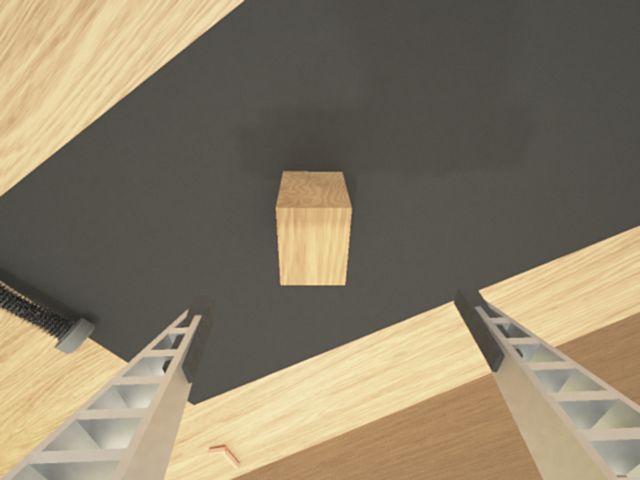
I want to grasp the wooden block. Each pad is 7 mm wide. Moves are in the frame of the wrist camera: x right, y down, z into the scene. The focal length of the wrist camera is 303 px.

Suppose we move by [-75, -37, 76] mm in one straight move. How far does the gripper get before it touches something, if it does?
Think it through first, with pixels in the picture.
Path of the gripper's tip: [336, 299] to [226, 226]
Height above the table: 112 mm to 26 mm
After 70 mm, a finger hits the wooden block at [348, 239].
Answer: About 70 mm

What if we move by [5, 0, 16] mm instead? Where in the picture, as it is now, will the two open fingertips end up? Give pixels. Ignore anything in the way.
[237, 296] and [451, 289]

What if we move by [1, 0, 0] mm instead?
[218, 302] and [456, 295]
